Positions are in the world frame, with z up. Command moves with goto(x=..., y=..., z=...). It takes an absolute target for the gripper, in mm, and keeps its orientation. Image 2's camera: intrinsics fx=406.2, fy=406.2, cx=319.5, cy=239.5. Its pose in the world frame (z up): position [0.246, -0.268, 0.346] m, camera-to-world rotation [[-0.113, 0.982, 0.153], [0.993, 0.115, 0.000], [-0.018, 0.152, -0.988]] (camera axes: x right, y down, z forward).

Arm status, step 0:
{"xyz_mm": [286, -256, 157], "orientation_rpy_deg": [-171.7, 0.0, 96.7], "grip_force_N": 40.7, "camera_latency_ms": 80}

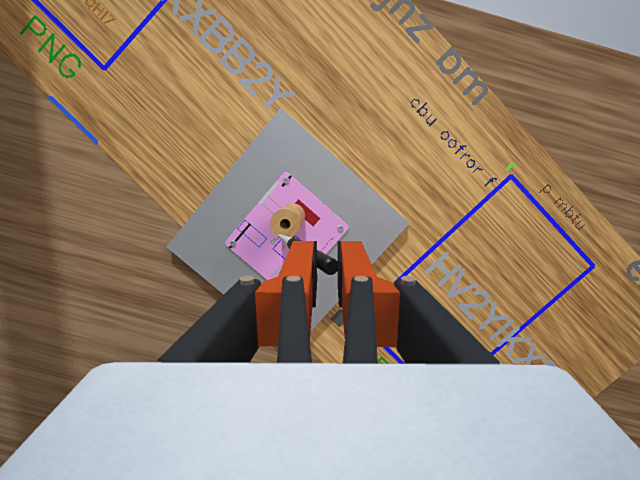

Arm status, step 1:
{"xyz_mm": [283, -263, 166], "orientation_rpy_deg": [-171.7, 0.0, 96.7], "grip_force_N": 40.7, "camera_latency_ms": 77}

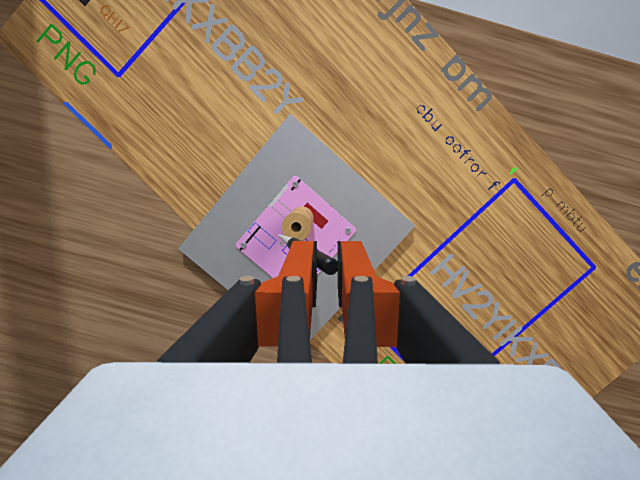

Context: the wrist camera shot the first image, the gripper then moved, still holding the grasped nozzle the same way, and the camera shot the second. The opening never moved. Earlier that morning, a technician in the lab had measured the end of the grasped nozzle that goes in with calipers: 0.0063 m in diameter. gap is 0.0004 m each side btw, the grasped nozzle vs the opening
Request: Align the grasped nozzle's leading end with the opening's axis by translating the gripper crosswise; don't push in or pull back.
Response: goto(x=278, y=-253, z=166)
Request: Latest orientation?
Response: [-171.7, 0.0, 96.7]
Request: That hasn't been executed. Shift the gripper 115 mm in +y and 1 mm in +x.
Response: goto(x=284, y=-148, z=166)
